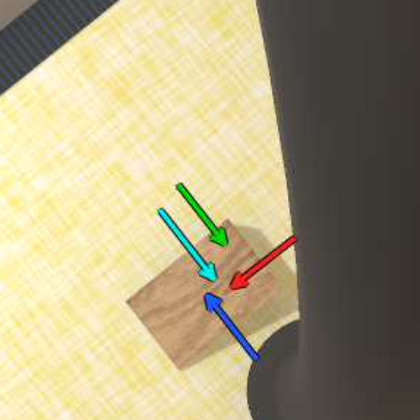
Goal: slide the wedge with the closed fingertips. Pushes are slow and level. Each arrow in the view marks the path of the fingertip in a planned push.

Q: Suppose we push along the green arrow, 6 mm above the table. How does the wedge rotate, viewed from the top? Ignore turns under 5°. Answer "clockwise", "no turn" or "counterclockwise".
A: clockwise
